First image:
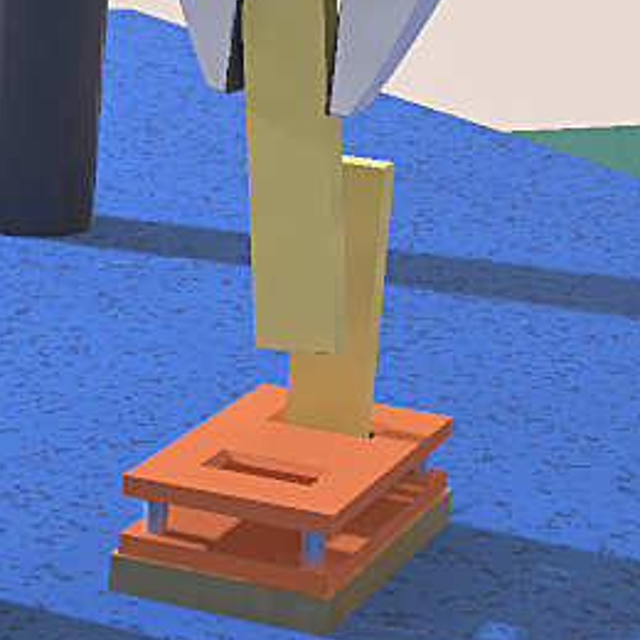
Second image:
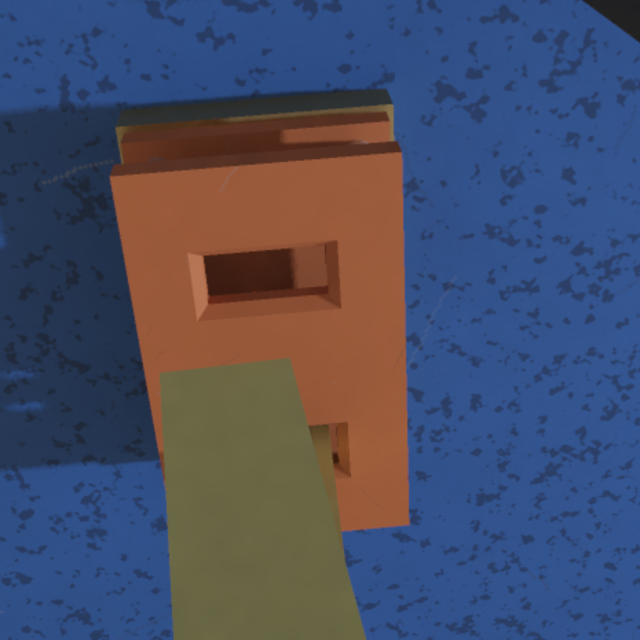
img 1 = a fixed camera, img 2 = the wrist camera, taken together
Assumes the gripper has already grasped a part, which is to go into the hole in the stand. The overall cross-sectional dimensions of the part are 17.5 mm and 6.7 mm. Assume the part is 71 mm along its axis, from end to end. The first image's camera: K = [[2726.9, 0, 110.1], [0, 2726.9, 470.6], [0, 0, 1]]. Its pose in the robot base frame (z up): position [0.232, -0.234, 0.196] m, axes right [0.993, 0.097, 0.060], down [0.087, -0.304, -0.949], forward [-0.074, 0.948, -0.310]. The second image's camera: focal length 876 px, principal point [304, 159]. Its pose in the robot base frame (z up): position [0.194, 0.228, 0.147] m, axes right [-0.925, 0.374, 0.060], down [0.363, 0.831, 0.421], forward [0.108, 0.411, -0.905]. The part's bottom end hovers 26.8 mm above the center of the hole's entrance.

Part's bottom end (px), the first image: [300, 348]
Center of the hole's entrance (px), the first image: [266, 467]
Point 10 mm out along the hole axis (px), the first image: [270, 420]
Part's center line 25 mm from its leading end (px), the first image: [296, 225]
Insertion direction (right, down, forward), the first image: [-0.06, 0.95, 0.31]
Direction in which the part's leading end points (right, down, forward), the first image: [0.05, 0.96, 0.26]
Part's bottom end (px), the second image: [226, 384]
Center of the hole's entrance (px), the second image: [266, 281]
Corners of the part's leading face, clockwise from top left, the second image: [159, 371], [289, 356], [289, 395], [162, 411]
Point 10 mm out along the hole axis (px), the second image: [267, 316]
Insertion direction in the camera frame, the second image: [-0.06, -0.42, 0.91]
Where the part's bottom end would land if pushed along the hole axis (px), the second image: [229, 276]
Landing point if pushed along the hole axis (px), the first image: [290, 474]
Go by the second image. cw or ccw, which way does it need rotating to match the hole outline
ccw
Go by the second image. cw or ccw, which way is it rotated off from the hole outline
cw
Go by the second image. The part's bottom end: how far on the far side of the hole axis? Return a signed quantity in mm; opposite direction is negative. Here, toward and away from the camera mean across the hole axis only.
-0.9
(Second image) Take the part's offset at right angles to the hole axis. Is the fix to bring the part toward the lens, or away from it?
Away from the lens, 0.9 mm.
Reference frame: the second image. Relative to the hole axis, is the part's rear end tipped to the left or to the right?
Right
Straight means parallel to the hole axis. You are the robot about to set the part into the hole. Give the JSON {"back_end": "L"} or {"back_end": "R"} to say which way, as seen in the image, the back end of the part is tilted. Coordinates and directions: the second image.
{"back_end": "R"}
